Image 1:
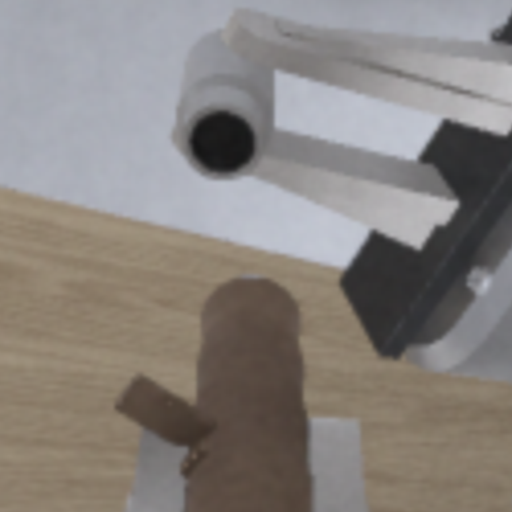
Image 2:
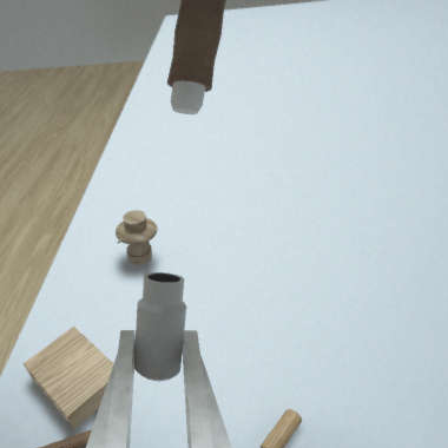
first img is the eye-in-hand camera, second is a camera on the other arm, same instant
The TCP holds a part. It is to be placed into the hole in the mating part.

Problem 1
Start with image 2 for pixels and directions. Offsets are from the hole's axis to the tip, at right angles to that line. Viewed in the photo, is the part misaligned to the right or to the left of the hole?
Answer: Right
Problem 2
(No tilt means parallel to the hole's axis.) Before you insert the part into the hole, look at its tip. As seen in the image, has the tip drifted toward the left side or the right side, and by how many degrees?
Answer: The left side, 4.9 degrees
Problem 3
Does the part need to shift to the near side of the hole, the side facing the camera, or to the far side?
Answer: far
